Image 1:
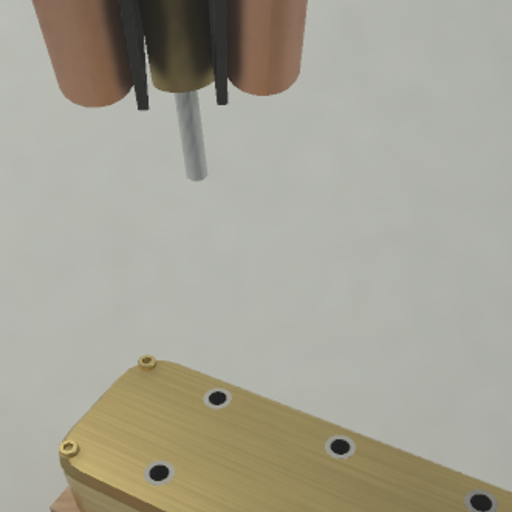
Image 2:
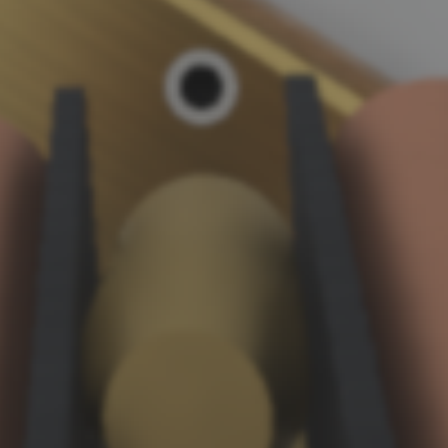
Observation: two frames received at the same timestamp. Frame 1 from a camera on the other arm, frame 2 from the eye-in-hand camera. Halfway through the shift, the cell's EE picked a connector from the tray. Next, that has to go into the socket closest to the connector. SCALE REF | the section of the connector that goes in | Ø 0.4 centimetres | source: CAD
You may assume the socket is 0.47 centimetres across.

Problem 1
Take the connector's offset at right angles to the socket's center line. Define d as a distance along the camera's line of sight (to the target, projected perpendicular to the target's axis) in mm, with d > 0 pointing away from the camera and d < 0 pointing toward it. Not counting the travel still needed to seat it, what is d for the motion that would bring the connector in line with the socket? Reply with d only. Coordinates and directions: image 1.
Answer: 1.1

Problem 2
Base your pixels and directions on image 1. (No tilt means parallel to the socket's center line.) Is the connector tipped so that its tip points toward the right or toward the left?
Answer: Its tip points toward the right.

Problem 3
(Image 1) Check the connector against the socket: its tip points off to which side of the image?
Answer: Right

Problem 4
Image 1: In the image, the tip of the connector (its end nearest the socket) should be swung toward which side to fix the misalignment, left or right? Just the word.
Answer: left

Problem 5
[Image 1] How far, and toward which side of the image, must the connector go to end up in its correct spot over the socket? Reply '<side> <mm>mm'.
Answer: left 0.8mm
